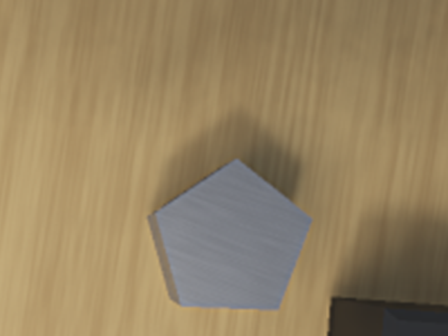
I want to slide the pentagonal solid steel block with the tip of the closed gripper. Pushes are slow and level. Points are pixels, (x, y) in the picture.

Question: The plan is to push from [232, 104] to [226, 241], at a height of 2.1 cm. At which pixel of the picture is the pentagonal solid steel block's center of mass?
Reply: [223, 241]

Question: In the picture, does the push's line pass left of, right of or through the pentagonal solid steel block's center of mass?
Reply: Through it

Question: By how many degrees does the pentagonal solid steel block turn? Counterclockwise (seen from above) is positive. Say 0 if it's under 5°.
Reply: 0
